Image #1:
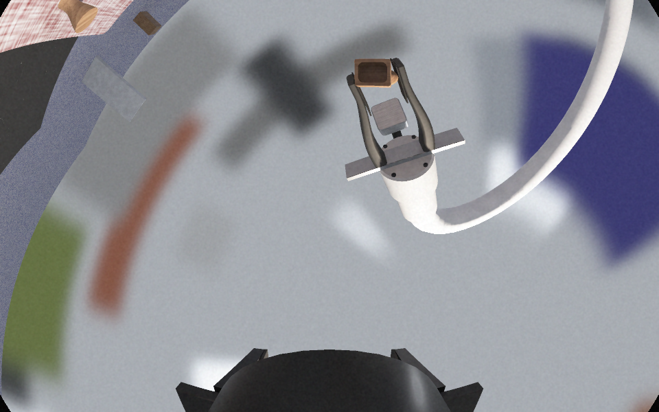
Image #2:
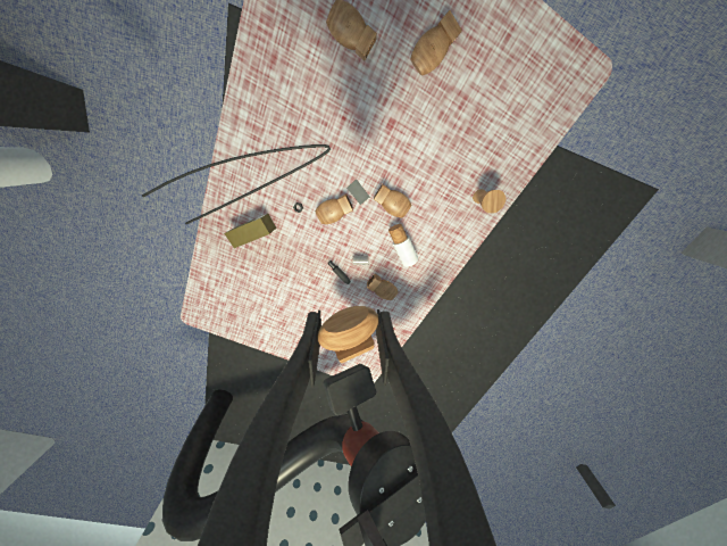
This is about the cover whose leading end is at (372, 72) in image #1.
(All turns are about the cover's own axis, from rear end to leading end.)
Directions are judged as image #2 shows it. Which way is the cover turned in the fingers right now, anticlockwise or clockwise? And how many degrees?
anticlockwise, 22°

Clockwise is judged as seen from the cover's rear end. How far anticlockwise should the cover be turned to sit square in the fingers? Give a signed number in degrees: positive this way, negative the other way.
-22

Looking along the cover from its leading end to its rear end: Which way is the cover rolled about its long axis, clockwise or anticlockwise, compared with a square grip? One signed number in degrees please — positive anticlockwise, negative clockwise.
-22
